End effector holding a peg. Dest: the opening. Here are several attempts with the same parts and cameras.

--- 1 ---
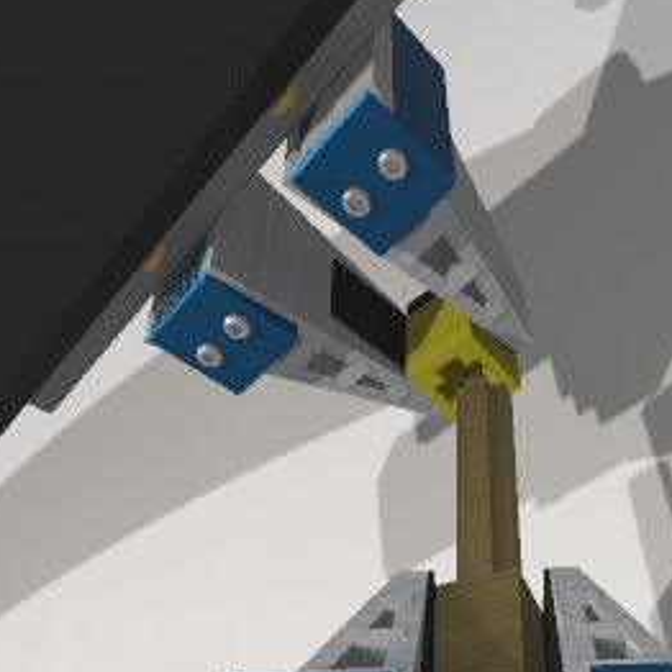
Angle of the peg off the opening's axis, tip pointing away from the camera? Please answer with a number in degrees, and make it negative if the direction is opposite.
-1
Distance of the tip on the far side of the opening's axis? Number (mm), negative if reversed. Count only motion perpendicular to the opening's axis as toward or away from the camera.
-2
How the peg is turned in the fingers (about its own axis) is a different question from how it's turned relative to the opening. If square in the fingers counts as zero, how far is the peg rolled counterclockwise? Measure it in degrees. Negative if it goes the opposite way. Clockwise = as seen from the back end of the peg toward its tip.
18
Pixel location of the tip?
(484, 394)
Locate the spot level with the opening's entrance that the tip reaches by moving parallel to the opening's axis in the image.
(482, 372)

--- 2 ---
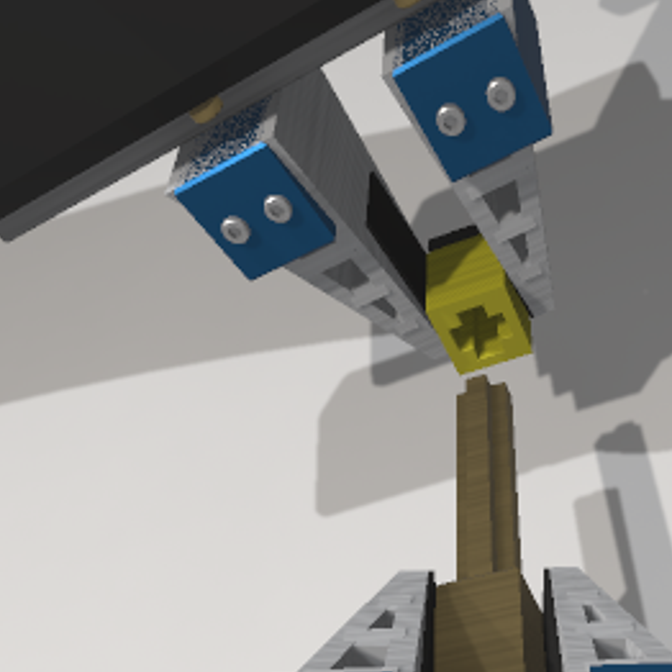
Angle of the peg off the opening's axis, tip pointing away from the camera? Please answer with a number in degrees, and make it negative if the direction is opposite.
0
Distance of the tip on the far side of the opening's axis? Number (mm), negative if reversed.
5
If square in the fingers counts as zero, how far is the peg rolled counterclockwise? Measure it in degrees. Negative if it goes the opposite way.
18
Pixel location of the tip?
(484, 394)
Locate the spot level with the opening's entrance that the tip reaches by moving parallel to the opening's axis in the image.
(483, 353)

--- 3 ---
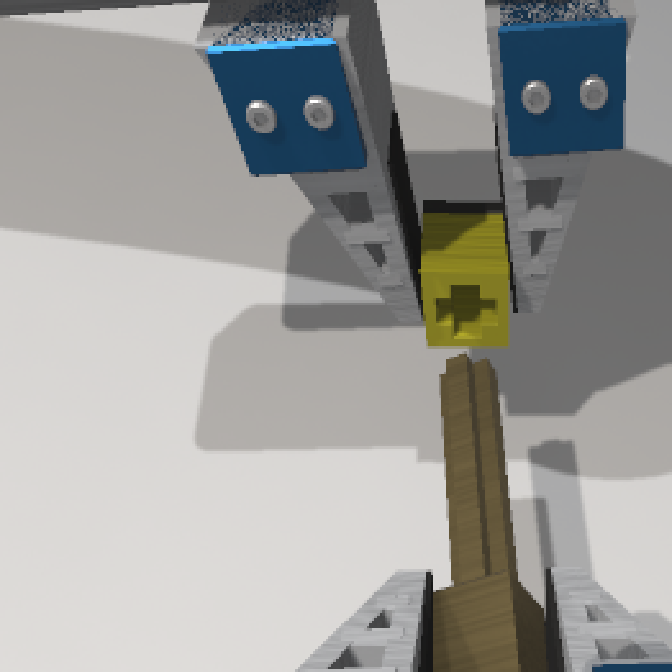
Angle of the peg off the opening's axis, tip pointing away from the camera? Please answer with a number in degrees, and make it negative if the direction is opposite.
-6
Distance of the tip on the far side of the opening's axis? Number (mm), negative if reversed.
4
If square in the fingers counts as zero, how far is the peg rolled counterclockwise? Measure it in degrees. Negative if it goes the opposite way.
24
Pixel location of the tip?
(467, 371)
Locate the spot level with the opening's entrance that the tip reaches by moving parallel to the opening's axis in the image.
(467, 332)

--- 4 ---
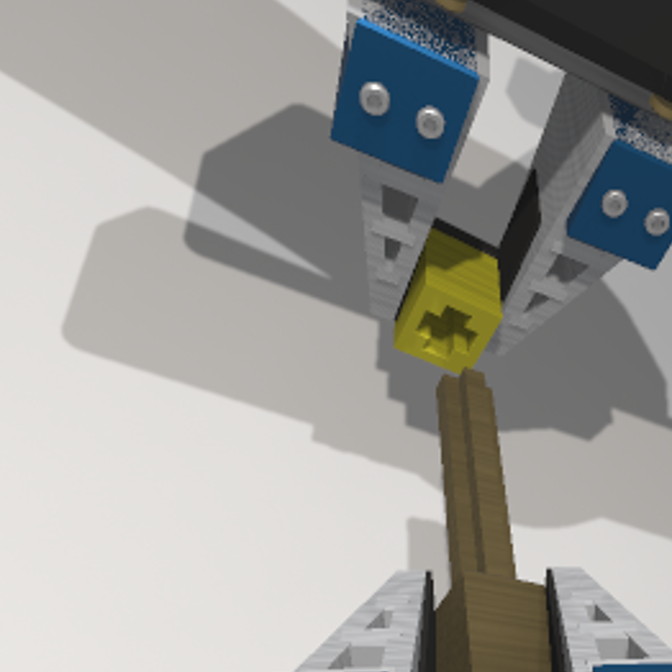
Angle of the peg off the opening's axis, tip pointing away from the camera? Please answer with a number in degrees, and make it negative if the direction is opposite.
-2
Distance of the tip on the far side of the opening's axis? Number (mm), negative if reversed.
2
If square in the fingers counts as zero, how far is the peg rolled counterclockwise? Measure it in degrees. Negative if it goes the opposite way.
-25
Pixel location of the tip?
(463, 386)
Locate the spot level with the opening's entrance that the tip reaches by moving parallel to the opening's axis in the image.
(462, 340)

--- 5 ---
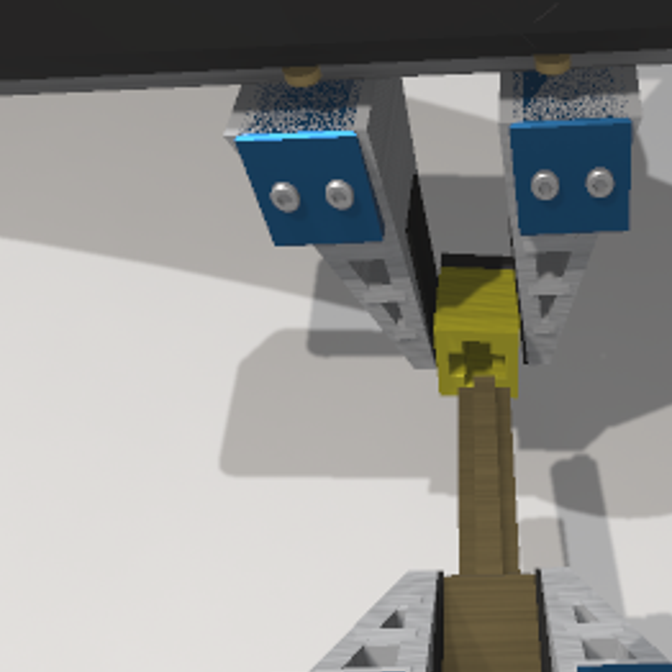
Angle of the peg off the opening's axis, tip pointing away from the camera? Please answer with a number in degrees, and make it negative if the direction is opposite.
2
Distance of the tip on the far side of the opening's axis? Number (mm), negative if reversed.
0
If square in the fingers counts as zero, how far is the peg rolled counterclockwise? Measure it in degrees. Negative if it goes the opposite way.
0
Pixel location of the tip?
(484, 394)
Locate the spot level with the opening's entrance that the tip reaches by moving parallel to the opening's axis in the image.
(485, 366)

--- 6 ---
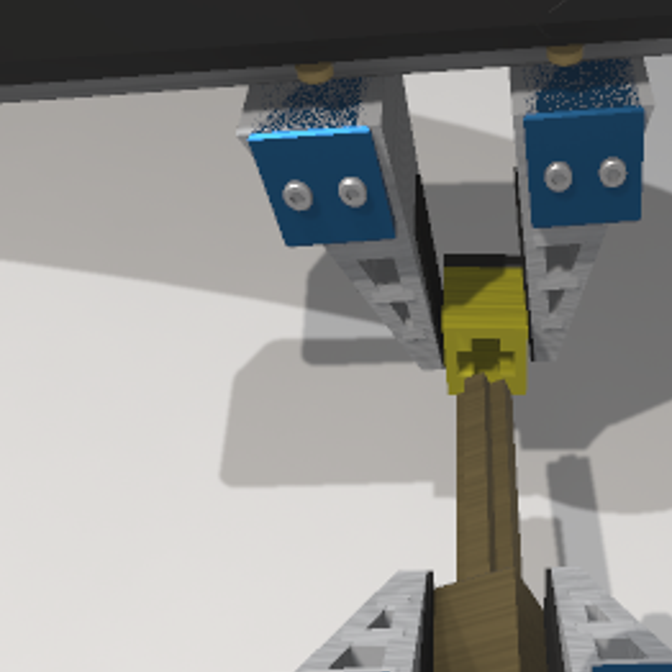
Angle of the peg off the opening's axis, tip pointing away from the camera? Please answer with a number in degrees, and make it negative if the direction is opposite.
0
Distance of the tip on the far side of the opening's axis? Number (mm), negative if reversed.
0
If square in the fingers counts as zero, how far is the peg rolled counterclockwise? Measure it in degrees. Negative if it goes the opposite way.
23
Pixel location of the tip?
(484, 392)
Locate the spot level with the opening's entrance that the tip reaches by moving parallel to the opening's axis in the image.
(483, 364)

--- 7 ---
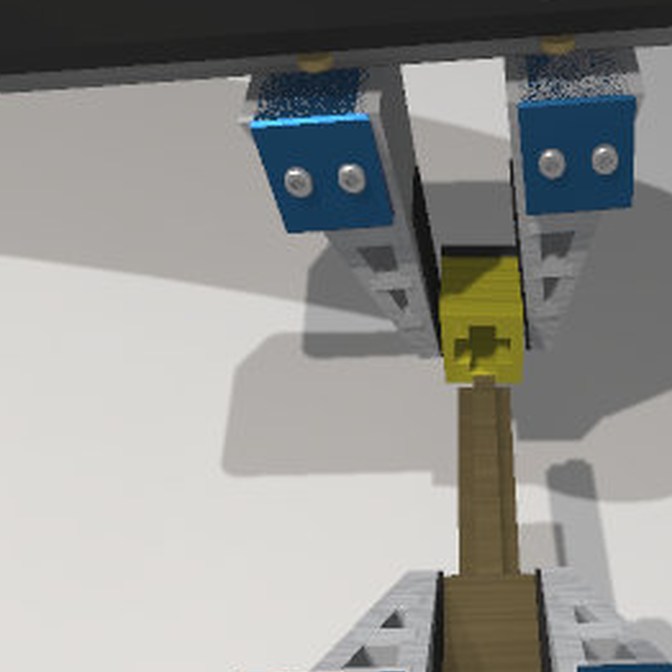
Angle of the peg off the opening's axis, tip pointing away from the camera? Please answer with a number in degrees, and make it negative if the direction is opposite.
0
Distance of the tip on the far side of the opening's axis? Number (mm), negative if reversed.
0
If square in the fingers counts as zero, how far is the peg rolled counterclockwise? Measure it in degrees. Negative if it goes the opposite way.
0
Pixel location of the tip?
(484, 394)
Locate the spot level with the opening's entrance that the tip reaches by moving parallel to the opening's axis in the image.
(483, 350)
